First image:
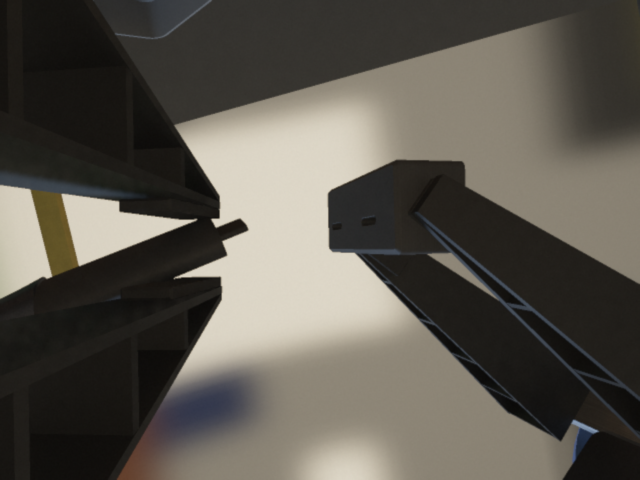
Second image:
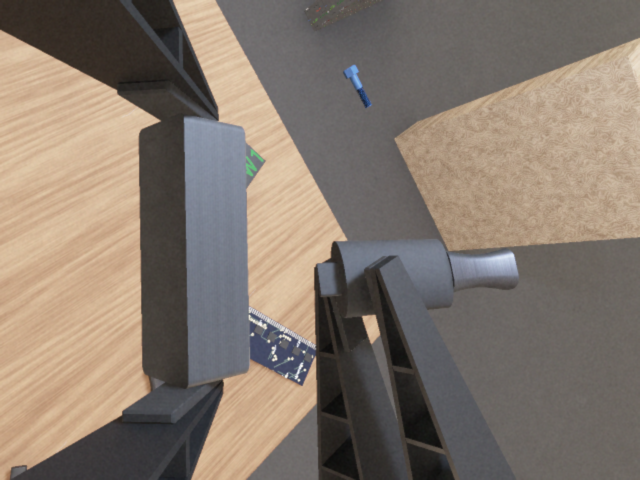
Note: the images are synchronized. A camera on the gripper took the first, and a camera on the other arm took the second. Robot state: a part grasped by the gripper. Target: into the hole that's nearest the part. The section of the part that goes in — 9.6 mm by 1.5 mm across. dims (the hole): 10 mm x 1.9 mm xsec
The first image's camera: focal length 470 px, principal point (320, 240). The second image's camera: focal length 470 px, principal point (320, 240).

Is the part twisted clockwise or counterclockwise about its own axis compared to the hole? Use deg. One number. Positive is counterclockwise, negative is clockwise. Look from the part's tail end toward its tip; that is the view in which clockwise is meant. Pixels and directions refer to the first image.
-15

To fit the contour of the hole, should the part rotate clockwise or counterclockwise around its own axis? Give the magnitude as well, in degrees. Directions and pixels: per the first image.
counterclockwise, 15°

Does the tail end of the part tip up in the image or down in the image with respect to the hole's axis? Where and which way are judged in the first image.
down

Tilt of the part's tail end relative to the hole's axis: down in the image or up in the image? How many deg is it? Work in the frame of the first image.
down, 21°

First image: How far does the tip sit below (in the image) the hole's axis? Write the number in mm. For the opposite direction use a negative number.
0

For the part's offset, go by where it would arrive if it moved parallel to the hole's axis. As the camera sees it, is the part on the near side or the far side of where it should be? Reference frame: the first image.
the far side

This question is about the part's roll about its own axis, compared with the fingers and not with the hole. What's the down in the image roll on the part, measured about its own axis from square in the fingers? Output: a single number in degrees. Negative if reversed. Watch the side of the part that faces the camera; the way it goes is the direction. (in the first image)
15

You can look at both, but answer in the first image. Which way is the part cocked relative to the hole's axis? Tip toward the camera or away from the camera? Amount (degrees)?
away, 1°
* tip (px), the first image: (244, 224)
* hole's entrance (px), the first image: (368, 221)
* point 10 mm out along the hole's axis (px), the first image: (327, 221)
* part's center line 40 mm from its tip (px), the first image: (65, 295)
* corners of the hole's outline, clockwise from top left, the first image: (361, 218), (375, 215), (375, 224), (361, 226)
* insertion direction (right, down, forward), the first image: [0.97, -0.02, 0.24]
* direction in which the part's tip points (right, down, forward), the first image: [0.90, -0.38, 0.23]
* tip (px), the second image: (318, 279)
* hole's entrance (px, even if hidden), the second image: (230, 295)
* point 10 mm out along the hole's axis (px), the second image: (264, 291)
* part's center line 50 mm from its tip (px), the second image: (458, 271)
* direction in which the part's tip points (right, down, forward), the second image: [-0.91, 0.02, -0.42]
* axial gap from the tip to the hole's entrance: 29 mm
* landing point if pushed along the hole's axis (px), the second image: (231, 288)
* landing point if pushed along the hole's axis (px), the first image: (365, 222)

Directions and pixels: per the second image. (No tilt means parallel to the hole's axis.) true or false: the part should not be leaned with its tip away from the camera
true

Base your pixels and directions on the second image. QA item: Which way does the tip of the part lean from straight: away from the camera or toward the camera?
The tip leans 21° away from the camera.

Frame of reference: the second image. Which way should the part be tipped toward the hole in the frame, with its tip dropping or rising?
dropping

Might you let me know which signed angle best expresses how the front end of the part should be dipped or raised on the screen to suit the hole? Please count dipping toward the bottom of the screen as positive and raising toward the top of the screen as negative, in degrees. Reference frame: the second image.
+2°
